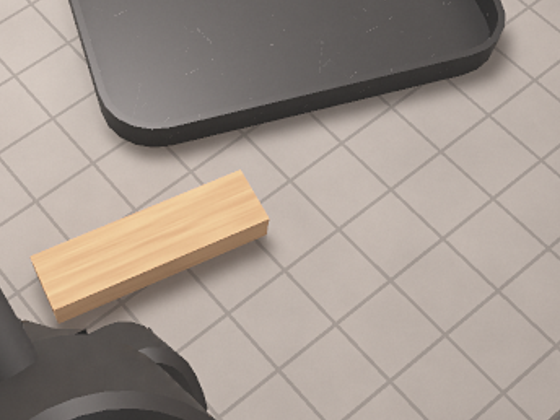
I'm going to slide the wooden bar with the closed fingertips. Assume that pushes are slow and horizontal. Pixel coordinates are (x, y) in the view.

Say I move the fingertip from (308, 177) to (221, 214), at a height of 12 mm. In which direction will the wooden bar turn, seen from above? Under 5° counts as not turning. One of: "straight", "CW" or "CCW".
straight
